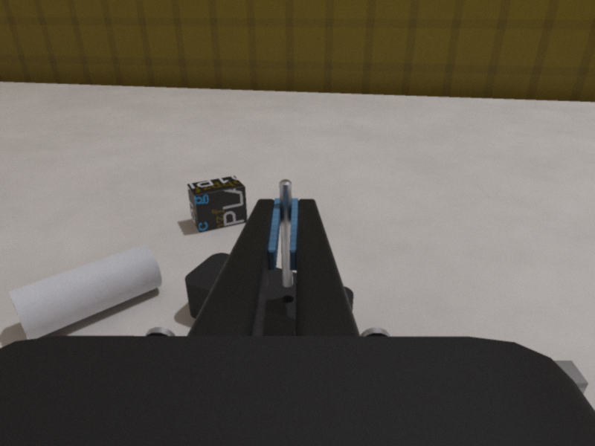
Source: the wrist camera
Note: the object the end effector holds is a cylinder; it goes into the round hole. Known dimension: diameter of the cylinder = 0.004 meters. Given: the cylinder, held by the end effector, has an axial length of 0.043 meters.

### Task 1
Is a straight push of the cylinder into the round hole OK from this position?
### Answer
Yes. It's lined up and straight, so push it straight in.
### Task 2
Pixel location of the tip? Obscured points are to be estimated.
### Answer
[287, 285]
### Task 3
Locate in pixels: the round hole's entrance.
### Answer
[287, 299]
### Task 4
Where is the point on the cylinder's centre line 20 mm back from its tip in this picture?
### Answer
[286, 239]
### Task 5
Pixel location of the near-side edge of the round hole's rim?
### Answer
[287, 302]
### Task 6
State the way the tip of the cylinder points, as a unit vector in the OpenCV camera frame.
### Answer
[0.01, 0.88, 0.47]
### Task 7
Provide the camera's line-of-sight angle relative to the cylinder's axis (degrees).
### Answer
53
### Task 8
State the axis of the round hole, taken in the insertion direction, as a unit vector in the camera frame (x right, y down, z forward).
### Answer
[0.00, 0.88, 0.47]
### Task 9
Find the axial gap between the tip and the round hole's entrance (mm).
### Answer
6
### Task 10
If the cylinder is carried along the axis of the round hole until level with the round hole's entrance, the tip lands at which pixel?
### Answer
[287, 298]
